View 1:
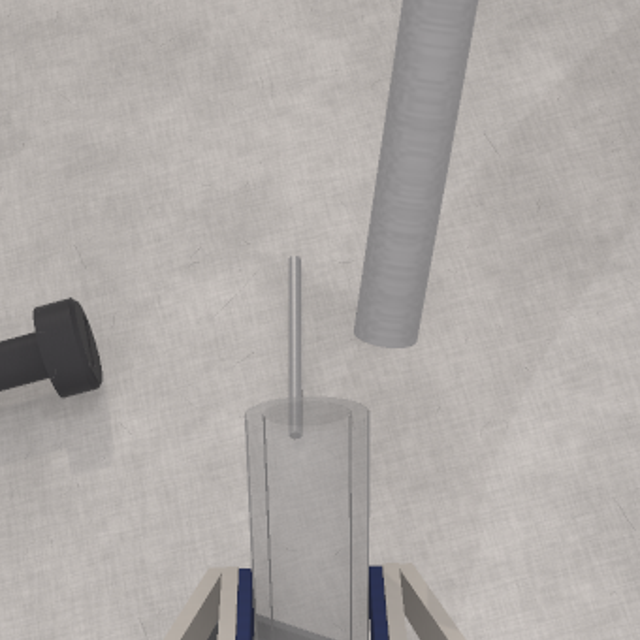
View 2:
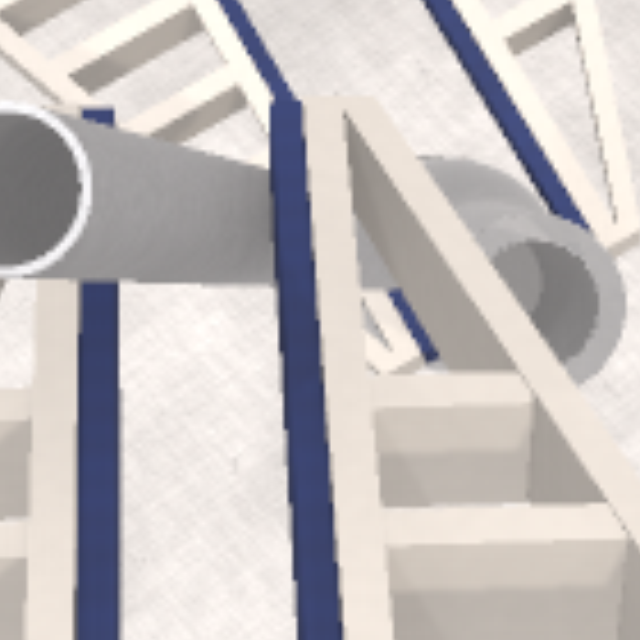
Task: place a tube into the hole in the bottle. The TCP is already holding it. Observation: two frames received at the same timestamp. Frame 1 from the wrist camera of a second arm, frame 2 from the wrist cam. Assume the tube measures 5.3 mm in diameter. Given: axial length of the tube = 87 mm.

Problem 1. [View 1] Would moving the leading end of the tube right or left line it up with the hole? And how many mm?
6.9 mm left
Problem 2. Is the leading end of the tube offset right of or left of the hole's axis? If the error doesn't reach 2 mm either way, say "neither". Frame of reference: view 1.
right
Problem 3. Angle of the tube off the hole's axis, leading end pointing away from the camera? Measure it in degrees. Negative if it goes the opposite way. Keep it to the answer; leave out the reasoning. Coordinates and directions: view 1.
8
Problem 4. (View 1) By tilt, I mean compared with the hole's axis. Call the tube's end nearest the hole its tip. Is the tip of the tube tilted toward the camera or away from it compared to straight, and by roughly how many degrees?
Away from the camera, 8°
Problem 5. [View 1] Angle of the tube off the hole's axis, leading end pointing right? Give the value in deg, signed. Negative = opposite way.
-8
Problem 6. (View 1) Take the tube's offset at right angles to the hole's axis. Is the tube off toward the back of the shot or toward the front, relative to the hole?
Toward the front
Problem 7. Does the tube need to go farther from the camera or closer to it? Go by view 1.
Farther from the camera, by 8.2 mm.
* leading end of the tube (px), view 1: [385, 335]
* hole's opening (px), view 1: [306, 413]
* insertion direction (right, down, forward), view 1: [0.02, 0.89, 0.45]
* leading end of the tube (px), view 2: [384, 246]
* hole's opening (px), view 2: [534, 305]
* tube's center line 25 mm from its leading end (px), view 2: [320, 236]
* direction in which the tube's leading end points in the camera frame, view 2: [0.20, 0.04, 0.98]
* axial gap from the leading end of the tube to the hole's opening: 8.8 mm
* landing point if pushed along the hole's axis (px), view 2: [375, 240]
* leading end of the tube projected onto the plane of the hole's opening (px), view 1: [384, 439]
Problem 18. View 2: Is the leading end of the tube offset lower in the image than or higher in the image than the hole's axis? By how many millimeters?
4.0 mm higher
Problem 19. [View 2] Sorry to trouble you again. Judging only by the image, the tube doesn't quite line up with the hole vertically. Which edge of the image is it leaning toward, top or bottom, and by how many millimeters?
Top, 4.0 mm
